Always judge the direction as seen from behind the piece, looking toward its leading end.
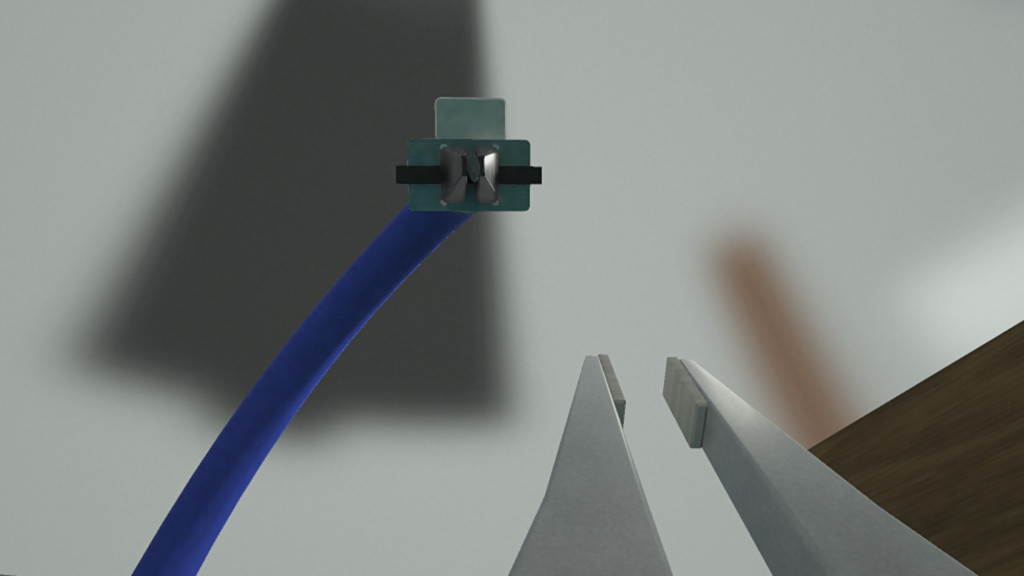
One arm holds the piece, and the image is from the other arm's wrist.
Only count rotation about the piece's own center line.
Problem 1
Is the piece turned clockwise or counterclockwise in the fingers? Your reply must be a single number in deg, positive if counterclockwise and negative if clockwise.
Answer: -16
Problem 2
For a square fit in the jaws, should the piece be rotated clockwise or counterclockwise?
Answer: Counterclockwise
